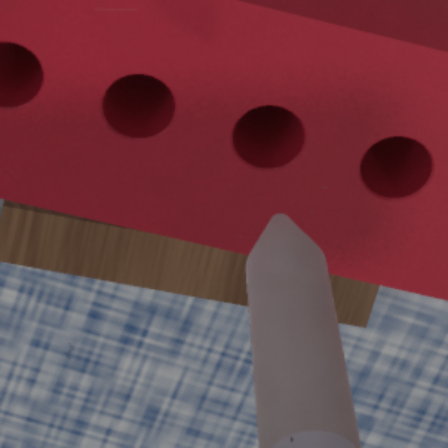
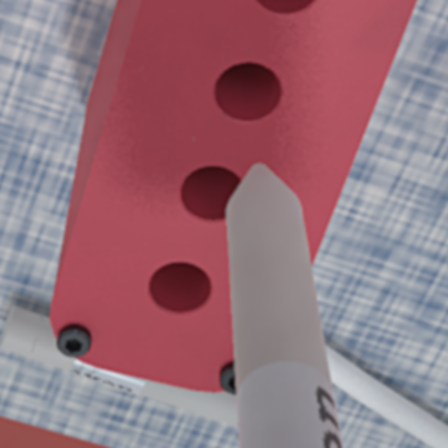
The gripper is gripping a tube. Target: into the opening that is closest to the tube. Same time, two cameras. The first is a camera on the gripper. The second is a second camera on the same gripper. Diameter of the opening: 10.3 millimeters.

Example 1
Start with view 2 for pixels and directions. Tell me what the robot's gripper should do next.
It's lined up and straight, so guide it straight in.
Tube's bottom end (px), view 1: (280, 221)
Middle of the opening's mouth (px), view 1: (268, 138)
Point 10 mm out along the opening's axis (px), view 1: (274, 180)
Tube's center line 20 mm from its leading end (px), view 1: (295, 341)
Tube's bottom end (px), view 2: (259, 170)
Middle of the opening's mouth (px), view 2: (247, 93)
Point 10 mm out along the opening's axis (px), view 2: (252, 131)
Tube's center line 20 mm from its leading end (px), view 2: (271, 280)
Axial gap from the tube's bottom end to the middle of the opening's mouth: 19 mm
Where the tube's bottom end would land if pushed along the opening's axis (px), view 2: (249, 93)
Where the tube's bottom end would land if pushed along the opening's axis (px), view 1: (268, 136)
